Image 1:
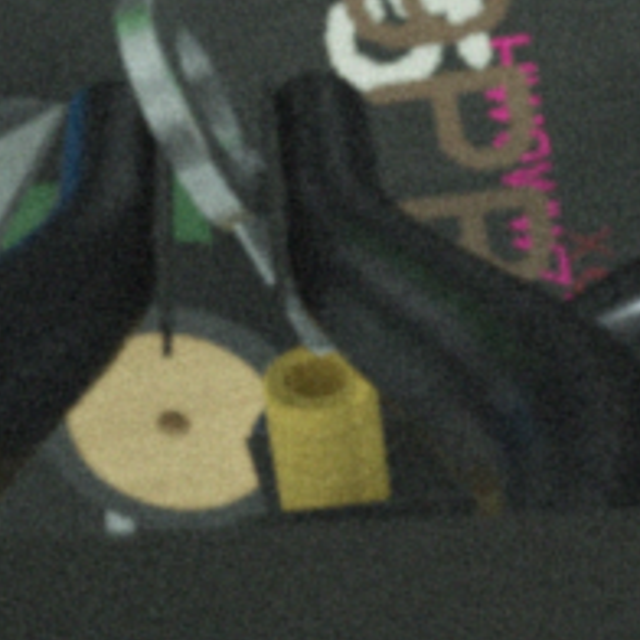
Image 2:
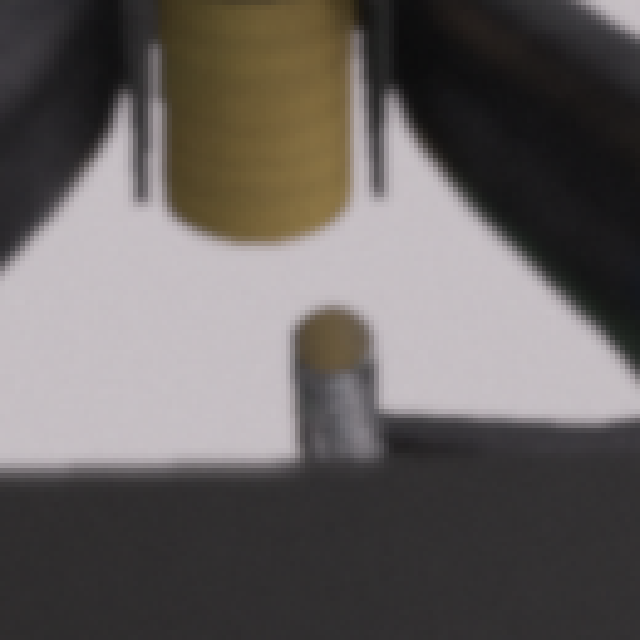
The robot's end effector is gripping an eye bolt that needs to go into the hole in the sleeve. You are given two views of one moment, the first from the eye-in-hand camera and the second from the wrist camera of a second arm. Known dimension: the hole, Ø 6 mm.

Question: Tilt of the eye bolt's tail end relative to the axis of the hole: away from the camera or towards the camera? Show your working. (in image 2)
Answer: Tip at (332, 338)
10 mm back along its center line: (338, 445)
If it were straight, that would be at (332, 487)
The difference has a component of 34.8 px away from the camera
At about 11.14 px/mm, that's 34.8 / 11.14 = 3.1 mm
Its tail end leans asin(3.1 / 10) = 18° that way, so its tip points towards the camera
=> Away
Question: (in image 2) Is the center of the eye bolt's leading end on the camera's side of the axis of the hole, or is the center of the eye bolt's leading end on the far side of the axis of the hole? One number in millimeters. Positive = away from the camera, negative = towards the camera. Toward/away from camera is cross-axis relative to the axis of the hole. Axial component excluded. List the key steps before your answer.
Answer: Image 2: tip at (332, 338), hole at (257, 198)
Image 1: tip at (331, 335), hole at (317, 376)
Let g be the gap along the axis, d the offset away from image 2's camera, and s the offset to the right in image 2
s ≈ 4.1 mm
In image 2 it looks 7.7 mm out along the axis: 0.85 g - 0.52 d + 0.01 s = 7.7
In image 1 it looks 1.8 mm across the axis (right is positive): -0.99 d - 0.12 s = 1.8
Solving: g = 7.6 mm, d = -2.3 mm
=> -2.3
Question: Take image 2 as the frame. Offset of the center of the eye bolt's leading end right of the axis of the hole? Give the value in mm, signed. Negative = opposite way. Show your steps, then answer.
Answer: Tip at (332, 338), hole at (257, 198)
Gap along the axis ≈ 7.6 mm
Pushed straight in, it lands at (332, 220)
Its miss has a component of 74.8 px right
Scale that way ≈ 18.26 px/mm
Offset = 74.8 / 18.26 = 4.1 mm
=> 4.1
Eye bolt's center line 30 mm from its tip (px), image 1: (174, 69)
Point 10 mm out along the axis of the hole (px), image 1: (303, 288)
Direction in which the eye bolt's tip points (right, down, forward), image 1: [0.45, 0.79, 0.41]
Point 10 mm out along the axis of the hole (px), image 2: (259, 351)
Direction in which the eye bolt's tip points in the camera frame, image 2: [-0.06, -0.78, -0.62]
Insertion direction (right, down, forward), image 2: [-0.01, -0.94, -0.35]
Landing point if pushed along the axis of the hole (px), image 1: (341, 402)
